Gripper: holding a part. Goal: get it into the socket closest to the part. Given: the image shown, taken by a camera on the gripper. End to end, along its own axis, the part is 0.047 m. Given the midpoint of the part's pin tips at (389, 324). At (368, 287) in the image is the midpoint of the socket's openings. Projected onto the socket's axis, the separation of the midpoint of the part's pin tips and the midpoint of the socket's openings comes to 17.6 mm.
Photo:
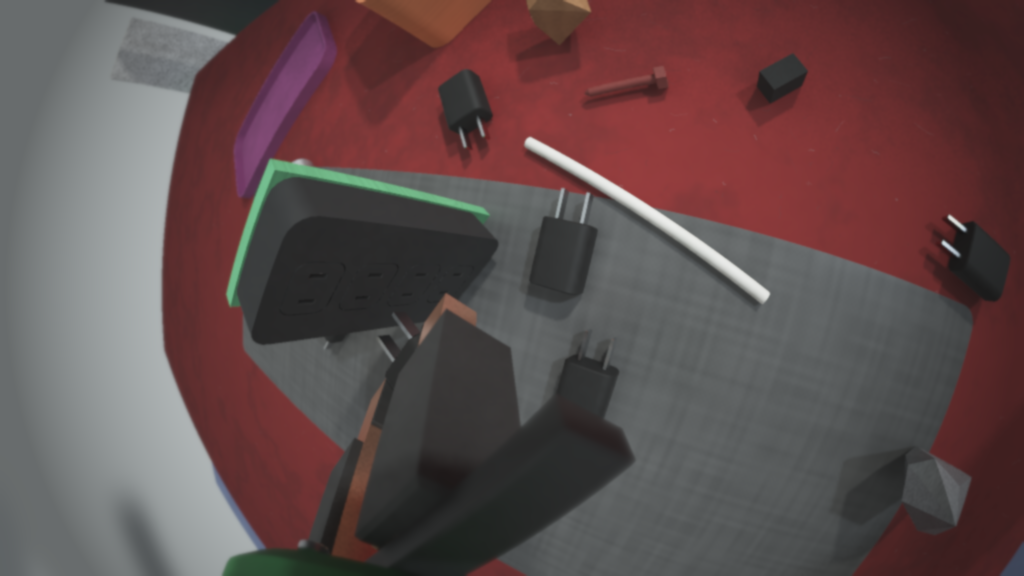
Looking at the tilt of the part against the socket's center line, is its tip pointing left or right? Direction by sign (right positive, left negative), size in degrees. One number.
-2
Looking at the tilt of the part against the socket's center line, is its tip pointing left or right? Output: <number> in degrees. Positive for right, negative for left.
-2
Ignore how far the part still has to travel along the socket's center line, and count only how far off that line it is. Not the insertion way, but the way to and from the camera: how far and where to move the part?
2.5 mm closer to the camera
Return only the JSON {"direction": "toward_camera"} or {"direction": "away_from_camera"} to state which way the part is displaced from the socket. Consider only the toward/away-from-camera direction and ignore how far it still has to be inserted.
{"direction": "away_from_camera"}
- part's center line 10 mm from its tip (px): (404, 343)
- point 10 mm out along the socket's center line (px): (380, 306)
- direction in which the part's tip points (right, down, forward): [-0.66, -0.67, 0.34]
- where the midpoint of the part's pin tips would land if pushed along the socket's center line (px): (368, 291)
